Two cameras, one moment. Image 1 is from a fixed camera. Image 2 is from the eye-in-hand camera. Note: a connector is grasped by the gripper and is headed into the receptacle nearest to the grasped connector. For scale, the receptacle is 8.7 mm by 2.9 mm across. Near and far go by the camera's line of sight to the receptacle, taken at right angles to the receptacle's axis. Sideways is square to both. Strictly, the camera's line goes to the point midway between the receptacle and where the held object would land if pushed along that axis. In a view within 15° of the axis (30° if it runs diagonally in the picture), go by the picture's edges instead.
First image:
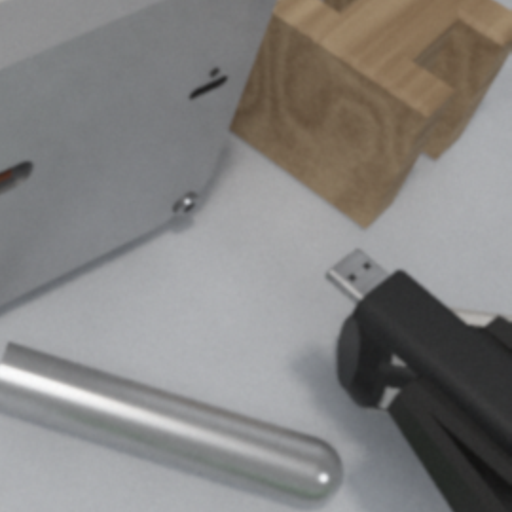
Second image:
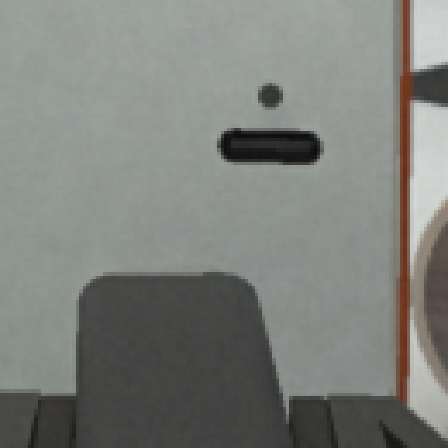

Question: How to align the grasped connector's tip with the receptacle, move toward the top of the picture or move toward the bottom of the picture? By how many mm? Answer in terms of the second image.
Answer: 0.3 mm down

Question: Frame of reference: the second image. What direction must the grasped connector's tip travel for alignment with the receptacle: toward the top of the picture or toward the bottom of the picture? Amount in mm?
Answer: 0.3 mm down

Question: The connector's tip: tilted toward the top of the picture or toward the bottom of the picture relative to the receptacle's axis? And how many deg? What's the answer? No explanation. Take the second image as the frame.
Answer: 0.8° down

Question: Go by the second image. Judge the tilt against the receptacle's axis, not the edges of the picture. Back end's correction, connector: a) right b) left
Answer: b

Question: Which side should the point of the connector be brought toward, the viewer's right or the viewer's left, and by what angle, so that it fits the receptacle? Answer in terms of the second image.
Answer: The viewer's right, 7.7°
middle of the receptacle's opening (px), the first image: x=208, y=87
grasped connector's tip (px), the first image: x=341, y=262
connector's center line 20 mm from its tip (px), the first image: x=442, y=349
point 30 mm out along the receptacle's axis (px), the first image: x=321, y=208
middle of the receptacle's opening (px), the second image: x=270, y=146
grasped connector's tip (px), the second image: x=164, y=284
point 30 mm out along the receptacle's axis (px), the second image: x=245, y=250
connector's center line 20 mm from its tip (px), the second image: x=175, y=383
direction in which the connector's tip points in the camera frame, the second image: [-0.03, -0.01, 1.00]
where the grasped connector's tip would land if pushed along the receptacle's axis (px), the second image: x=213, y=141
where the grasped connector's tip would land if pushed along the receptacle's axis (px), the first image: x=188, y=96
